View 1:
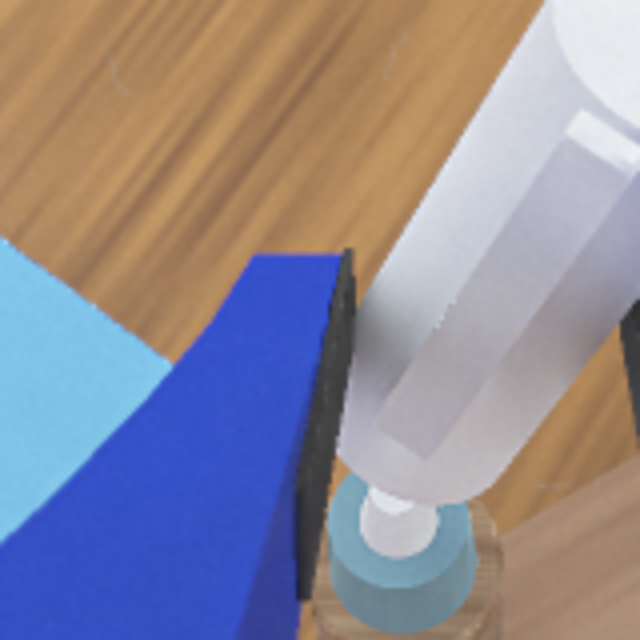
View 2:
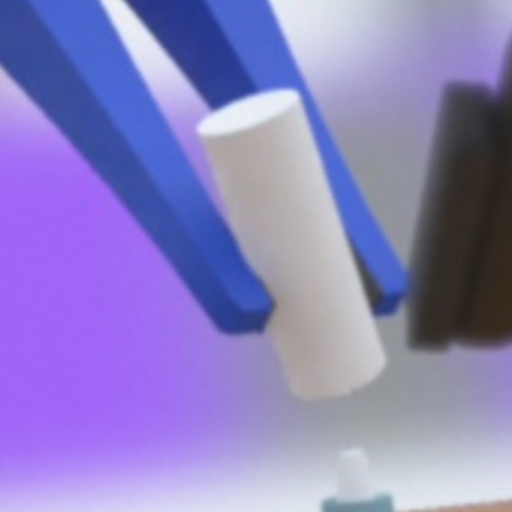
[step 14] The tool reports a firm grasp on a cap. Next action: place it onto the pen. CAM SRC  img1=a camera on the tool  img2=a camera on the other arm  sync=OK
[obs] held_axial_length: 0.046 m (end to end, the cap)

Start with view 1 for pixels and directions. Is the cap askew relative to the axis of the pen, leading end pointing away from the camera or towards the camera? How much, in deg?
towards, 9 deg

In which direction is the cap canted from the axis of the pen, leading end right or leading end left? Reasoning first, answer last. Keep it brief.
Leading end at [415, 413]
30 mm back along its center line: [570, 189]
If it were straight, that would be at [400, 246]
The difference has a component of 177.6 px right
At about 15.2 px/mm, that's 177.6 / 15.2 = 11.7 mm
Its upper end leans asin(11.7 / 30) = 23° that way, so its leading end points left
Answer: left

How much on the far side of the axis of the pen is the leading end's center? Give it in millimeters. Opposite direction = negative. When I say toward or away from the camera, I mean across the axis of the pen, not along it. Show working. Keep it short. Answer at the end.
View 1: leading end at [415, 413], pen at [394, 490]
View 2: leading end at [338, 374], pen at [351, 452]
Let g be the gap along the axis, d the offset away from view 1's camera, and s the offset to the right in view 1
s ≈ 2.2 mm
In view 1 it looks 5.6 mm out along the axis: 0.33 g + 0.94 d - 0.02 s = 5.6
In view 2 it looks 12.7 mm out along the axis: 0.99 g - 0.08 d - 0.07 s = 12.7
Solving: g = 13.1 mm, d = 1.4 mm
Answer: 1.4

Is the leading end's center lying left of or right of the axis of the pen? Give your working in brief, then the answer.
Leading end at [415, 413], pen at [394, 490]
Gap along the axis ≈ 13.0 mm
Pushed straight on, it lands at [420, 471]
Its miss has a component of 27.1 px right
Scale that way ≈ 12.31 px/mm
Offset = 27.1 / 12.31 = 2.2 mm
Answer: right

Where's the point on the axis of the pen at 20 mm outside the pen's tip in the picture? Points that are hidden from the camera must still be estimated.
[384, 400]

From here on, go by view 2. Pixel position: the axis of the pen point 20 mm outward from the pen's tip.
[337, 331]

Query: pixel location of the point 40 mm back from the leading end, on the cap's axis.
[260, 148]

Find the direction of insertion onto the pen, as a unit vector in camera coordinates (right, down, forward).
[0.11, 0.99, 0.04]

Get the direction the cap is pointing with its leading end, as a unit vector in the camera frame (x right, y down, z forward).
[0.33, 0.86, 0.38]

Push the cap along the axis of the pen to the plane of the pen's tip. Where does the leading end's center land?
[346, 454]

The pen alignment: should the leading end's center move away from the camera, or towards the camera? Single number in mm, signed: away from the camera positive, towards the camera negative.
2.5

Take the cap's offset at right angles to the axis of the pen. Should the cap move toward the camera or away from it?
away

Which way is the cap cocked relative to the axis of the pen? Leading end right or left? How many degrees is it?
right, 12 deg
